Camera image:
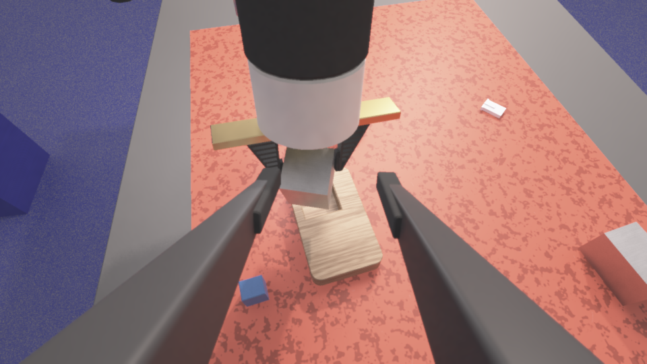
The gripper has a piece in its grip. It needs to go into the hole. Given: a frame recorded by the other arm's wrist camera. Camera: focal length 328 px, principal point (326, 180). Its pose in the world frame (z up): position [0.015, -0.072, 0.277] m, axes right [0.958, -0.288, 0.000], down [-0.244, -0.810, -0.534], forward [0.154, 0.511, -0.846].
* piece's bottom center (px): (312, 187)
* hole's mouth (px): (318, 198)
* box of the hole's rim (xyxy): [296, 179, 341, 218]
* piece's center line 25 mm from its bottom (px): (309, 179)
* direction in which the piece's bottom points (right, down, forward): [0.03, 0.27, 0.96]
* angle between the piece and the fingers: 29°
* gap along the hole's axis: 31 mm
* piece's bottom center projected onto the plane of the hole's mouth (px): (313, 204)
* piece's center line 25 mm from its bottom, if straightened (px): (310, 170)
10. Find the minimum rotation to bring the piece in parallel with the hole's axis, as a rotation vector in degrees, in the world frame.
[-16, 6, 0]
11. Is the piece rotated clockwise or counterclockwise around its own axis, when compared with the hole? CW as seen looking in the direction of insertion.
clockwise
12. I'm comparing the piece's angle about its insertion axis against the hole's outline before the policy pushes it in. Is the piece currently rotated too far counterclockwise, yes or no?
No.
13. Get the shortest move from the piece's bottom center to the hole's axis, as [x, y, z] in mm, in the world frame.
[6.4, 5.3, 0.0]
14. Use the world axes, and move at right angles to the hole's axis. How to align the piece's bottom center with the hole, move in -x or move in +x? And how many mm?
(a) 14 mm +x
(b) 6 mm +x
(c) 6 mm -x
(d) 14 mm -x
b
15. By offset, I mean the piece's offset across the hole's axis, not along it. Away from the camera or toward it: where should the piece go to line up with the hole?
Away from it
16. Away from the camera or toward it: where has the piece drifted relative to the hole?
Toward it
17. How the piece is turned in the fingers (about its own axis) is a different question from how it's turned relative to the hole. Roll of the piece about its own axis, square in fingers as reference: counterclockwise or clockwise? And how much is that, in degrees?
23° clockwise
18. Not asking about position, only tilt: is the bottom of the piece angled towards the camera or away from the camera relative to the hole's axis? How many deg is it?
17° away
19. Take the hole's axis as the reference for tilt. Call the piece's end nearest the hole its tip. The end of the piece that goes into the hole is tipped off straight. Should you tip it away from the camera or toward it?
toward
